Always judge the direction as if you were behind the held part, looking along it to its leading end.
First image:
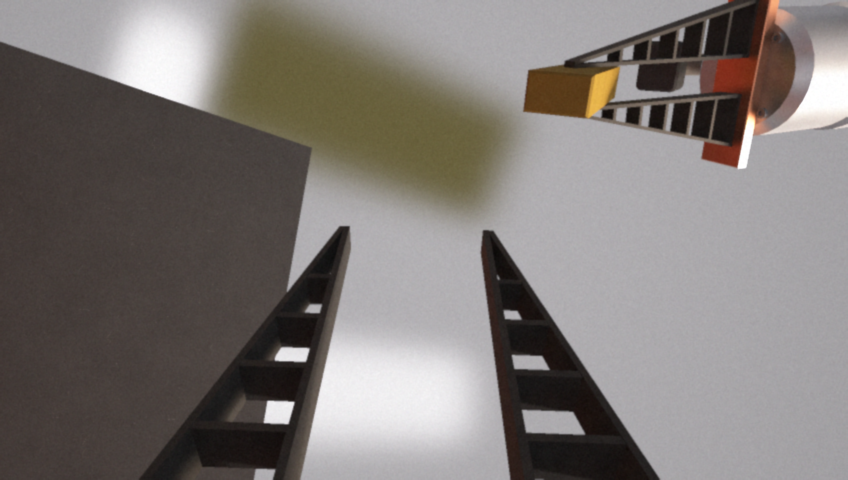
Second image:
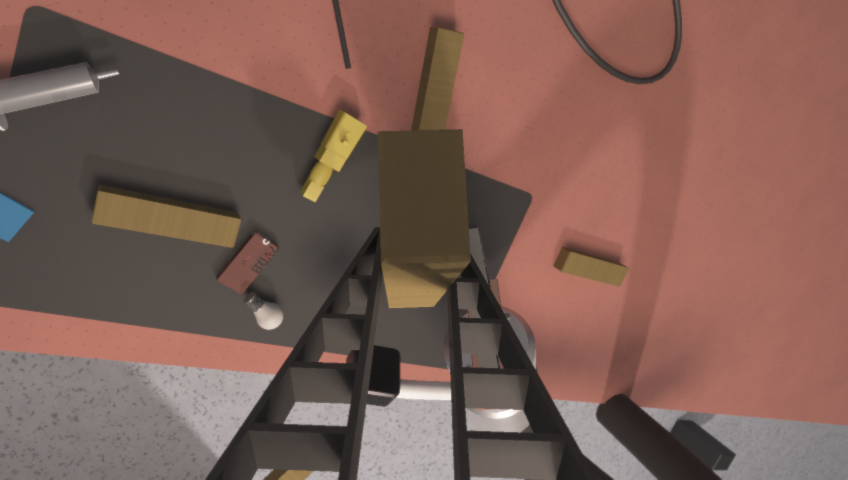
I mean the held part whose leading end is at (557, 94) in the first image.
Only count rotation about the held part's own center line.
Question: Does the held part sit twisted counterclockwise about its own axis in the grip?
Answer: Yes
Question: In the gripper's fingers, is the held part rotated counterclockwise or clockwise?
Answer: Counterclockwise
